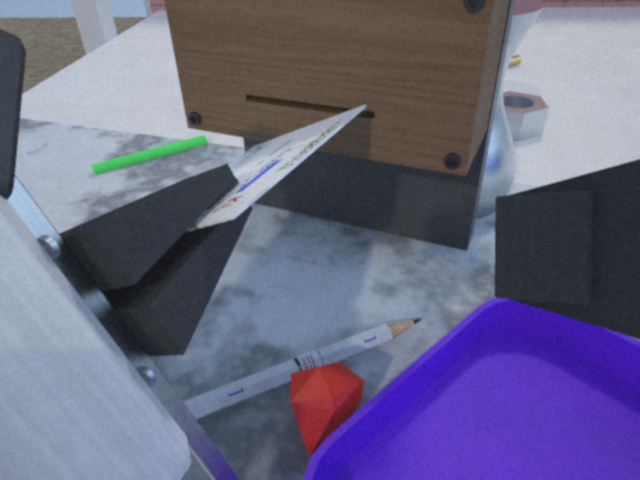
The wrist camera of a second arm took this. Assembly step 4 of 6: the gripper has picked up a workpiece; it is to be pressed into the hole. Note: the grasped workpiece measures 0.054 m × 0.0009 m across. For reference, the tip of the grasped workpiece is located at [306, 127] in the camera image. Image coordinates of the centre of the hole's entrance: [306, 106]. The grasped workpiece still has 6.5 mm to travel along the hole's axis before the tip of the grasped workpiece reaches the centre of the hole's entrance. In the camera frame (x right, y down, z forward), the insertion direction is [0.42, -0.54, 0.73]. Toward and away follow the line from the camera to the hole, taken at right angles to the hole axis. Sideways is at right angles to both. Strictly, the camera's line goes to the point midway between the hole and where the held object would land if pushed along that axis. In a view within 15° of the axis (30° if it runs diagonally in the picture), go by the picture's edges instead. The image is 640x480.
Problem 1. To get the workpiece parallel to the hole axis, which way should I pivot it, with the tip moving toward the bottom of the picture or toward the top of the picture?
Up

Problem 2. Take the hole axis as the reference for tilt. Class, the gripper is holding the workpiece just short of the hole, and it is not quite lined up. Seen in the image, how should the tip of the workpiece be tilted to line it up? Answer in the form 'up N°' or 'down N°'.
up 3°

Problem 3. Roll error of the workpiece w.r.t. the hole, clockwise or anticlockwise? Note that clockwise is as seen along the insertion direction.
Anticlockwise

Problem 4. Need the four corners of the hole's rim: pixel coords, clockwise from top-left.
[245, 94], [374, 112], [374, 119], [245, 100]

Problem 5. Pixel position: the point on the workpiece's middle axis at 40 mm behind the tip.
[252, 168]

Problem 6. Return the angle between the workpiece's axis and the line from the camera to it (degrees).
34°

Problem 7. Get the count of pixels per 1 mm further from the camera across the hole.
2.2

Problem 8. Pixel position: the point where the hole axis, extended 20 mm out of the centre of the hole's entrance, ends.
[283, 125]

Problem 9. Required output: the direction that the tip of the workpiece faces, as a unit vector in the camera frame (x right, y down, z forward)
[0.44, -0.50, 0.74]

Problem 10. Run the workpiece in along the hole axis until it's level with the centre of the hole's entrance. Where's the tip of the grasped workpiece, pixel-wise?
[313, 121]

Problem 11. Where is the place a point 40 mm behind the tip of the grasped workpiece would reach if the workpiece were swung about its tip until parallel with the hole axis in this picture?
[254, 173]
